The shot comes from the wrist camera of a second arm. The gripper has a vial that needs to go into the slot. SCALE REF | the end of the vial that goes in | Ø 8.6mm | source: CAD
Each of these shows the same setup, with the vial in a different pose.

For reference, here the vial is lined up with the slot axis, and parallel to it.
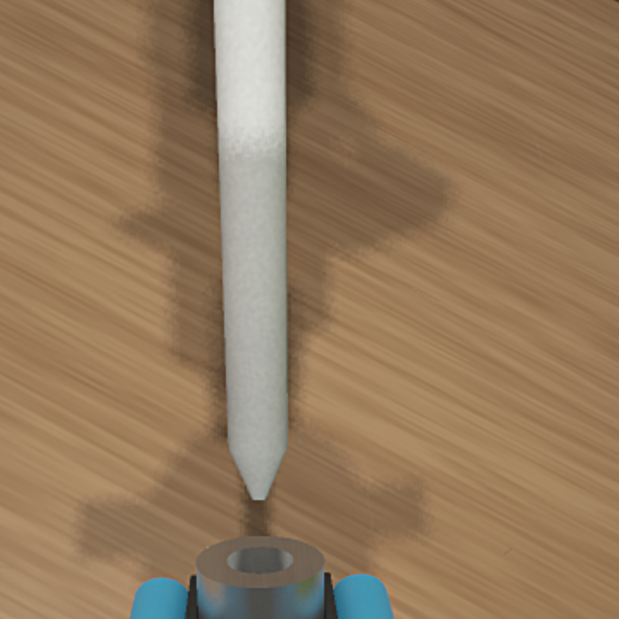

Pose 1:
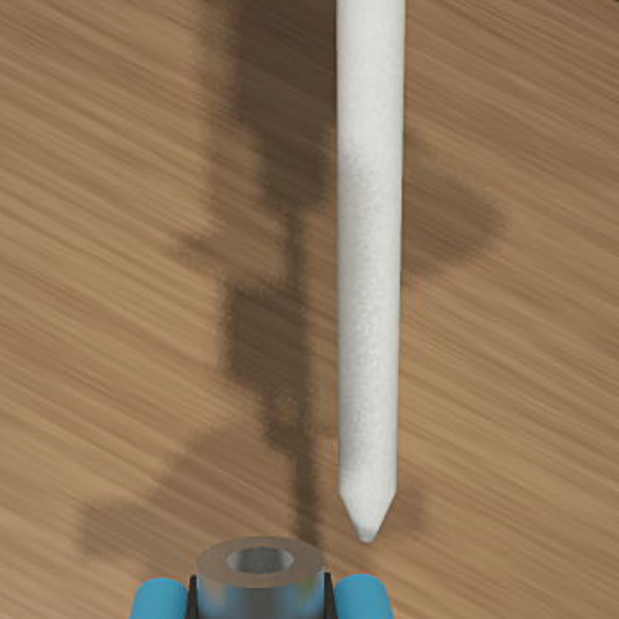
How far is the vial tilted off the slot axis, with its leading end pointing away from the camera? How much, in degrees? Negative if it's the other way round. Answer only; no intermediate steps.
-4

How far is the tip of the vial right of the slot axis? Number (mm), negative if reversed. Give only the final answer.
+16.1

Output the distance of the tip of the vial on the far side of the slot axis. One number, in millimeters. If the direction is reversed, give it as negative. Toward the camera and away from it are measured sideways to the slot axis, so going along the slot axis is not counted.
+1.8
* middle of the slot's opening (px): x=260, y=559
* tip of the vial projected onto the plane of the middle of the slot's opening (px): x=366, y=556
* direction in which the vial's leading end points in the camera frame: [0.03, 0.96, 0.26]

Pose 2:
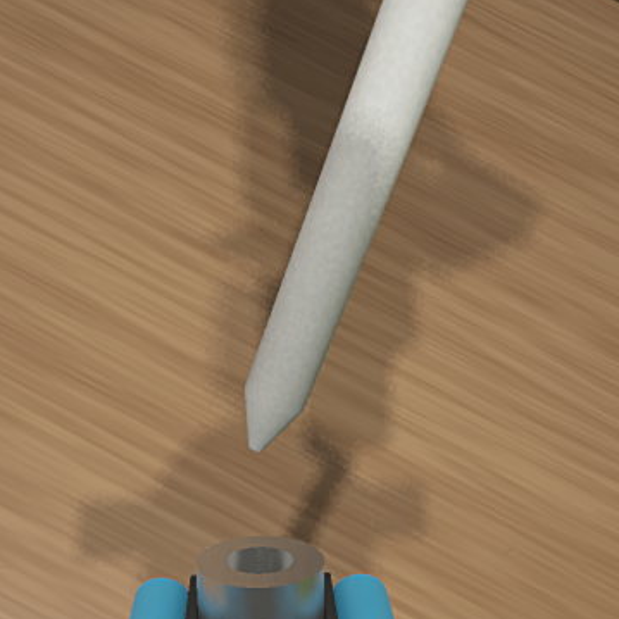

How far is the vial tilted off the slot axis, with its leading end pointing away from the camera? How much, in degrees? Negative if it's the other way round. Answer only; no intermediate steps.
+8

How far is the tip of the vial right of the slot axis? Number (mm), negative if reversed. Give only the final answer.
-0.3

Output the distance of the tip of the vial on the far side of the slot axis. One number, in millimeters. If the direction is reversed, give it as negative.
-3.4
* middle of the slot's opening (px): x=260, y=559
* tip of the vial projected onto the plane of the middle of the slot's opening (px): x=258, y=569
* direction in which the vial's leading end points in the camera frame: [-0.33, 0.84, 0.42]

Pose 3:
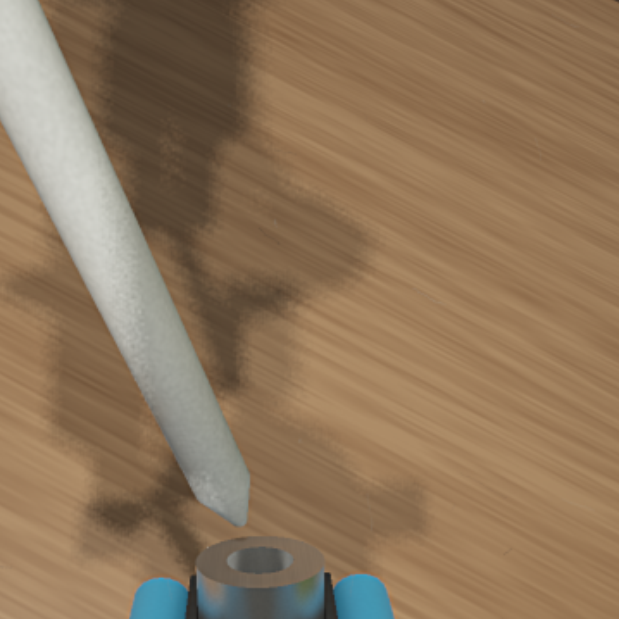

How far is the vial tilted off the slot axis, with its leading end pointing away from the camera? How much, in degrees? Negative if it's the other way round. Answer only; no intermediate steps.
+21

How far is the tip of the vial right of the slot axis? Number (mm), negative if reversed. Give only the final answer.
-2.8

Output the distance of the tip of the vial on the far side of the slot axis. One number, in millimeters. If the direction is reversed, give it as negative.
+2.4
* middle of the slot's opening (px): x=260, y=559
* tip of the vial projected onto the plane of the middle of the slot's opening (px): x=241, y=553
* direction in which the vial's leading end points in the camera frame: [0.32, 0.73, 0.61]

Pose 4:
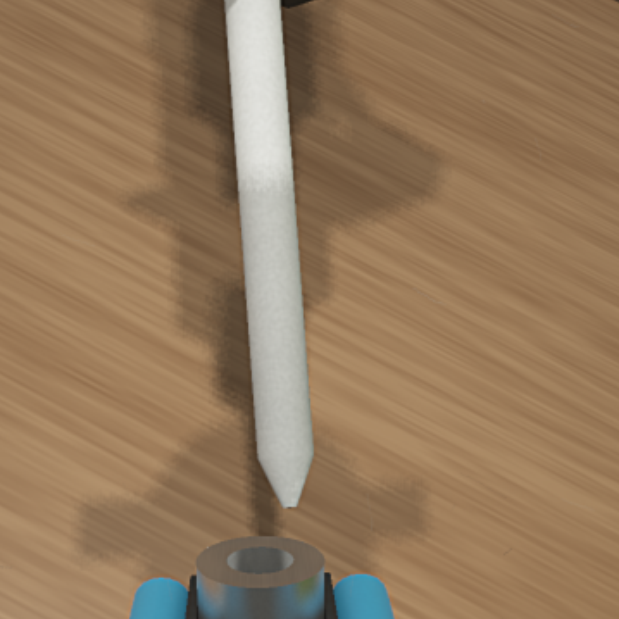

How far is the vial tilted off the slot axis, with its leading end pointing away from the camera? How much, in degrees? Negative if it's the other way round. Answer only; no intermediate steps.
-21

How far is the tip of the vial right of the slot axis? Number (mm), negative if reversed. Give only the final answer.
+4.6

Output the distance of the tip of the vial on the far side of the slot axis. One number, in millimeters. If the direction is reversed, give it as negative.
+2.4
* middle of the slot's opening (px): x=260, y=559
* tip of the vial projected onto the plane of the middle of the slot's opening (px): x=289, y=553
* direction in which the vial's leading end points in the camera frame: [0.07, 1.00, -0.04]

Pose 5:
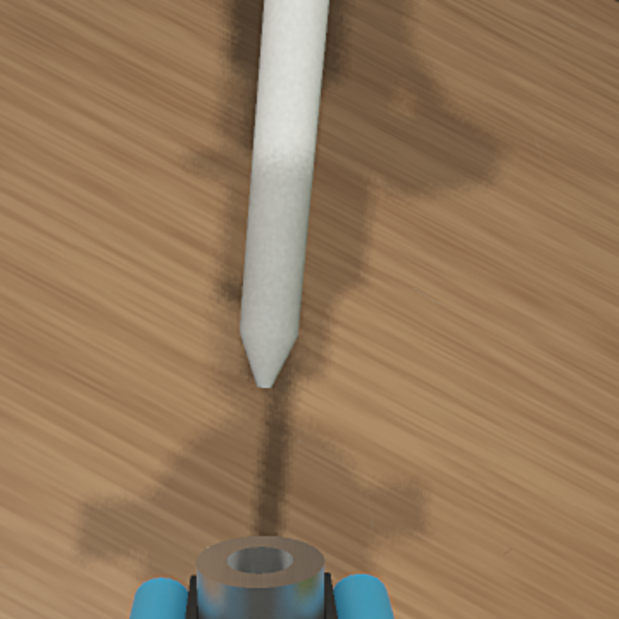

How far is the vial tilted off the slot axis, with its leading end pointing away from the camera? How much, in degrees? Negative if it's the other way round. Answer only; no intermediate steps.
-5

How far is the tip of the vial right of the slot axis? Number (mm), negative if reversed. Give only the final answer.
+1.1

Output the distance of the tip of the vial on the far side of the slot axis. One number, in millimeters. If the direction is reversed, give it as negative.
+5.9
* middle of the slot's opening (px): x=260, y=559
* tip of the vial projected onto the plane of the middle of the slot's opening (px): x=266, y=544
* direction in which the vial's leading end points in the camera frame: [-0.08, 0.97, 0.23]
